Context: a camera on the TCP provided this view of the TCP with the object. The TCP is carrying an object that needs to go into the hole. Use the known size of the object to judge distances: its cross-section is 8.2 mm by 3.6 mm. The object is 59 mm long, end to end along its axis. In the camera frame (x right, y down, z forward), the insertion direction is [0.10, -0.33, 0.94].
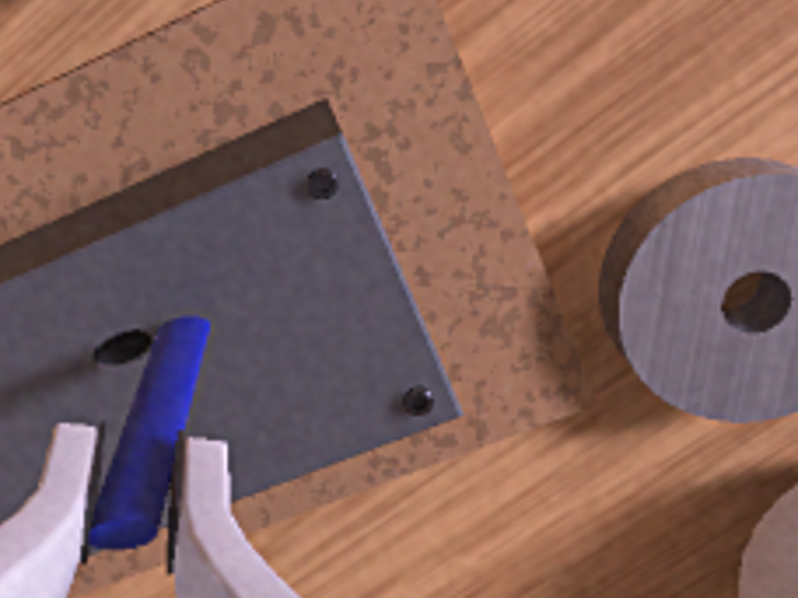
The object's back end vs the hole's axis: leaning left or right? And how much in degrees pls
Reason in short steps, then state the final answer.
Tip at (183, 328)
50 mm back along its center line: (133, 493)
If it were straight, that would be at (168, 482)
The difference has a component of 32.9 px left
At about 8.82 px/mm, that's 32.9 / 8.82 = 3.7 mm
Its back end leans asin(3.7 / 50) = 4° that way, so its tip points right
So: 4 deg left

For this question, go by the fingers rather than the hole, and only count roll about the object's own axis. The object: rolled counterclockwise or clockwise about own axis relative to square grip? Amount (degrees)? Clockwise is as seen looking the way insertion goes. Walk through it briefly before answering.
Across its tip, its midline runs from (158, 331) to (209, 324)
Square in the fingers, that would run from (158, 324) to (210, 332)
So it's rolled about 18° counterclockwise
So: 18 deg counterclockwise

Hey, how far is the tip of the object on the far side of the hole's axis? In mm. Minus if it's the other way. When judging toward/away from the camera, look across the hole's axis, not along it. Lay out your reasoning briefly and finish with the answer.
Tip at (183, 328), hole at (122, 349)
Gap along the axis ≈ 2.3 mm
Pushed straight in, it lands at (184, 322)
Its miss has a component of 36.3 px closer to the camera
Scale that way ≈ 6.04 px/mm
Offset = 36.3 / 6.04 = 6.0 mm
So: -6.0

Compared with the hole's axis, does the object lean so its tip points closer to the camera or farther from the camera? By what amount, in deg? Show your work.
If it were straight, the object would be seen about 21° from end-on
It's seen about 23° from end-on
Its back end leans 23 - 21 = 2° farther from the camera, so its tip points closer to the camera
So: 2 deg closer

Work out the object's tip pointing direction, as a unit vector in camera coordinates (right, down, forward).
[0.18, -0.35, 0.92]

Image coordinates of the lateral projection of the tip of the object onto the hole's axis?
(121, 355)
